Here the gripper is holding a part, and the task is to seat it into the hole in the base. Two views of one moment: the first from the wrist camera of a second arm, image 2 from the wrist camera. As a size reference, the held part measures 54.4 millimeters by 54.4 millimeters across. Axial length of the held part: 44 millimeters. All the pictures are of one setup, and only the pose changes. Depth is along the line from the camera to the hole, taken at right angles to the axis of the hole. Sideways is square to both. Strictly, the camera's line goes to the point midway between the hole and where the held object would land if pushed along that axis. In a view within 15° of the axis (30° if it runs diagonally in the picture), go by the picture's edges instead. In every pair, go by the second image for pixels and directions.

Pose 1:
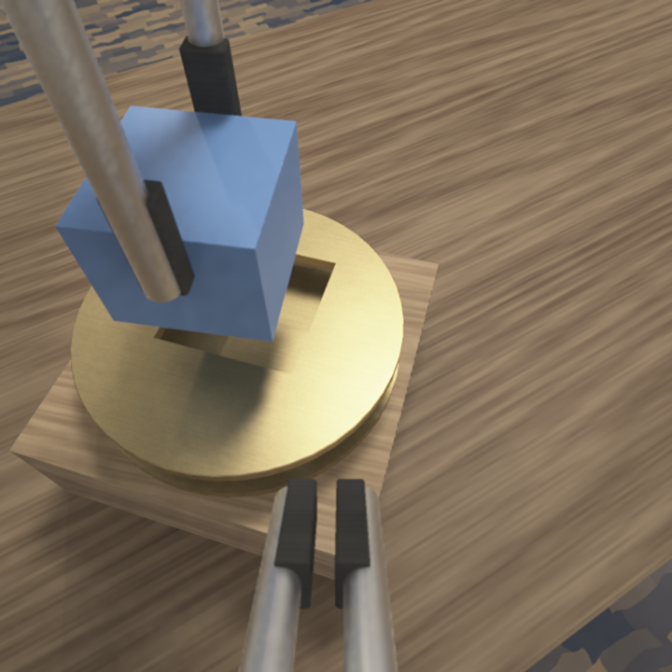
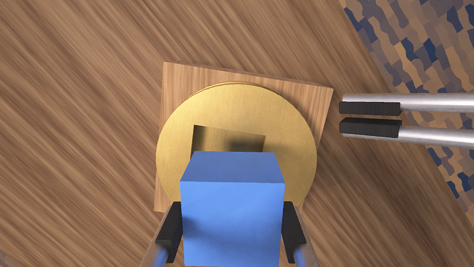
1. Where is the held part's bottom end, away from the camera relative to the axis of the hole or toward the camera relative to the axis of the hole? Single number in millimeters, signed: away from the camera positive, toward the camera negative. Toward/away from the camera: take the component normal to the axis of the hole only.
6.2
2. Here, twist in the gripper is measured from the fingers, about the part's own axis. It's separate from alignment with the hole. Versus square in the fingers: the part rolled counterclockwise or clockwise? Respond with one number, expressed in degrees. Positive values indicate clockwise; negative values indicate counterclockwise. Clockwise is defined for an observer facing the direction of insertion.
1
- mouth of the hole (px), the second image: (225, 163)
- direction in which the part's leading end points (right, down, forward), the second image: [0.01, -0.29, 0.96]
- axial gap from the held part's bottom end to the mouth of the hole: 25.9 mm

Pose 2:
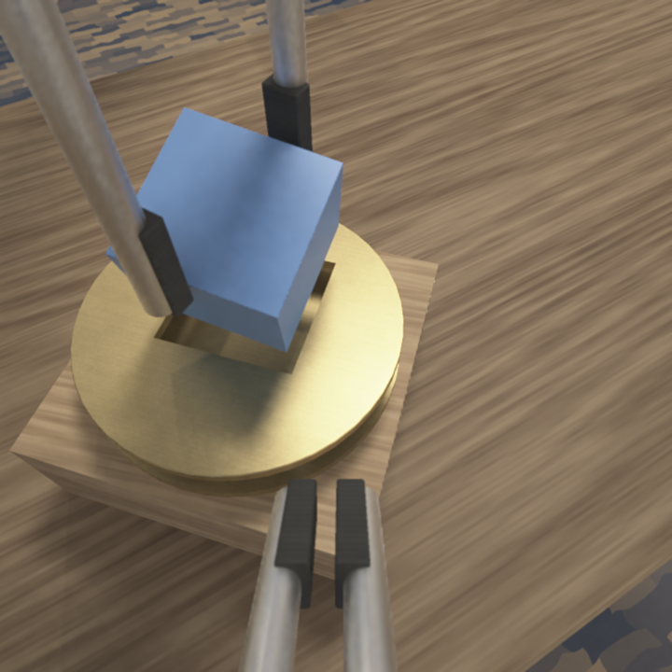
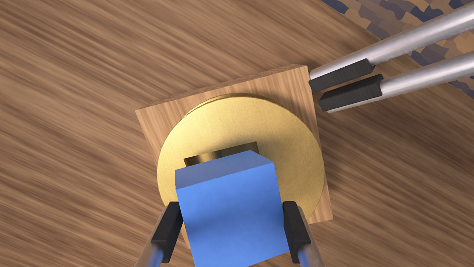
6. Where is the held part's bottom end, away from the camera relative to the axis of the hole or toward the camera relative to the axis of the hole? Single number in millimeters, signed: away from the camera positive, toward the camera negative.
1.5
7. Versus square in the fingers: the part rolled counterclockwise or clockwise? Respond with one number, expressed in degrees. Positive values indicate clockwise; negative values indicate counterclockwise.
-12
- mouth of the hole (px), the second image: (229, 183)
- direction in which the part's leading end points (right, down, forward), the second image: [-0.24, -0.09, 0.97]
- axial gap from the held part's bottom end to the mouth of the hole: 16.9 mm

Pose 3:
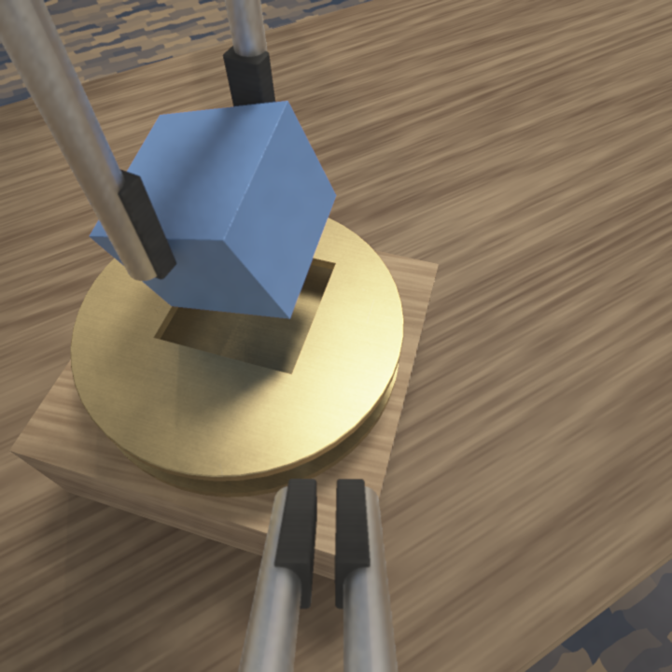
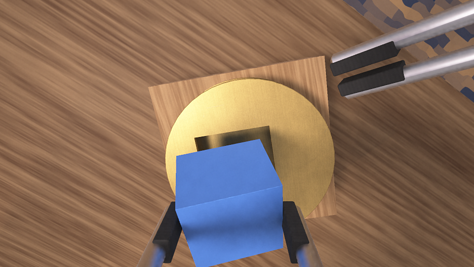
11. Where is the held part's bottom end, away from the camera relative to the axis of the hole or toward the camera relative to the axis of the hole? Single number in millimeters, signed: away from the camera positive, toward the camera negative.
1.7
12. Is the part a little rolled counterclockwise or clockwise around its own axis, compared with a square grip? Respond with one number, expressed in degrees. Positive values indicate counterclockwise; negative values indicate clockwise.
6
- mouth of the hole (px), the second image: (237, 166)
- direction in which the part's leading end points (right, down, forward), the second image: [-0.19, -0.52, 0.83]
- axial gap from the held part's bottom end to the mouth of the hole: 18.6 mm

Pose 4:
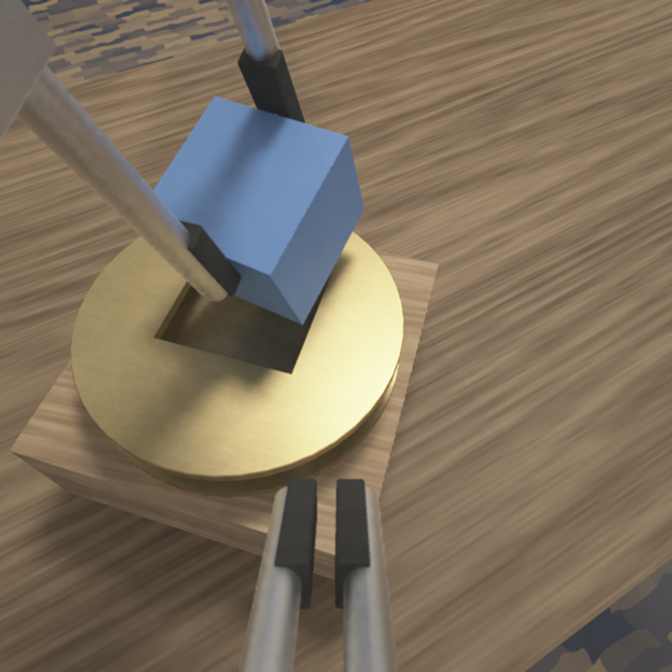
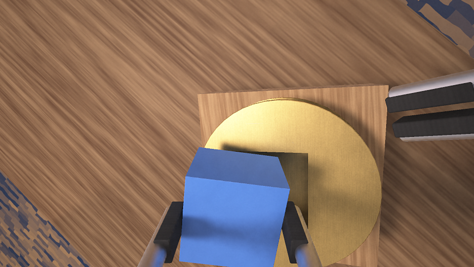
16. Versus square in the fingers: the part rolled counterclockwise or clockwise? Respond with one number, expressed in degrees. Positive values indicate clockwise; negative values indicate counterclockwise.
8
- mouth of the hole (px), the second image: (267, 189)
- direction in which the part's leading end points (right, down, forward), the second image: [0.01, -0.29, 0.96]
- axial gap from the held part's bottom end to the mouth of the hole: 11.0 mm

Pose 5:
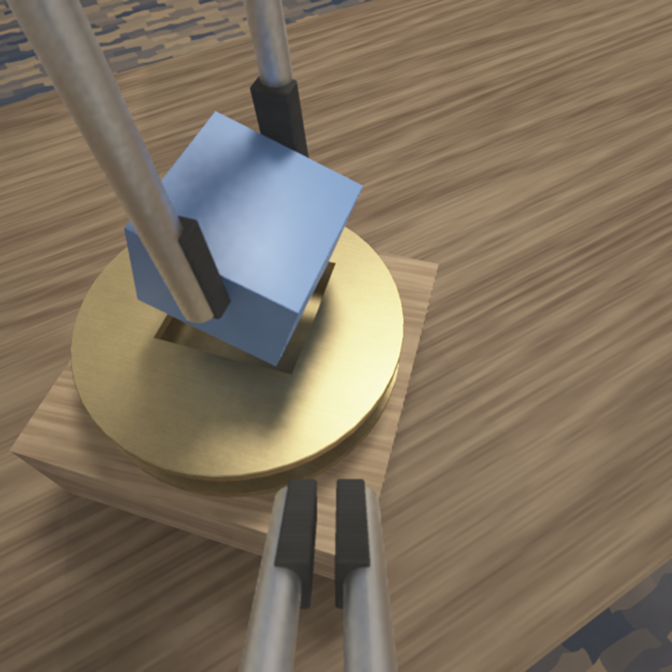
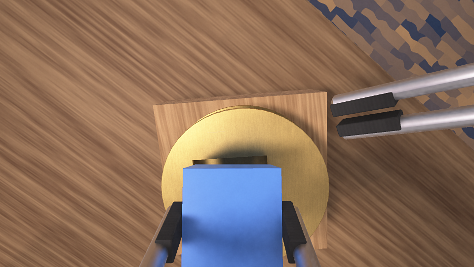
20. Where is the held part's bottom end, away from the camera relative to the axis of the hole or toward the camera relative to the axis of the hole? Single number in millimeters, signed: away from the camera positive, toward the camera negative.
0.3
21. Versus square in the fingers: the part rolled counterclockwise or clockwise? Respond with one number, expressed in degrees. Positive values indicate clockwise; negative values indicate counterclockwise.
0
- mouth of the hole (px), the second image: (232, 192)
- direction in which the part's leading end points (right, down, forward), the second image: [-0.01, 0.08, 1.00]
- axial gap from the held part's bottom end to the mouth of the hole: 15.1 mm
